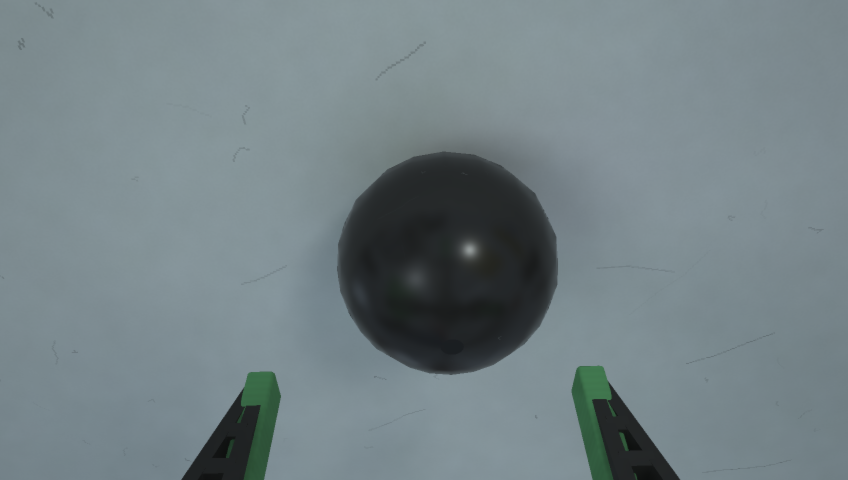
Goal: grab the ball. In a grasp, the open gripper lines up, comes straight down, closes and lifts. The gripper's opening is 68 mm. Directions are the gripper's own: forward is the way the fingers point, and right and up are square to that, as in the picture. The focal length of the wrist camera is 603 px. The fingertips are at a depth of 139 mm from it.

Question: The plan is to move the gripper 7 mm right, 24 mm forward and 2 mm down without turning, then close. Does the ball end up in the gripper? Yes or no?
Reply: No

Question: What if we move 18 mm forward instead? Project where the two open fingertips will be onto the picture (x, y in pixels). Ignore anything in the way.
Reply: [290, 326] and [559, 321]

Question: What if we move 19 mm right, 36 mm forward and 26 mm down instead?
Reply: [376, 337] and [599, 333]
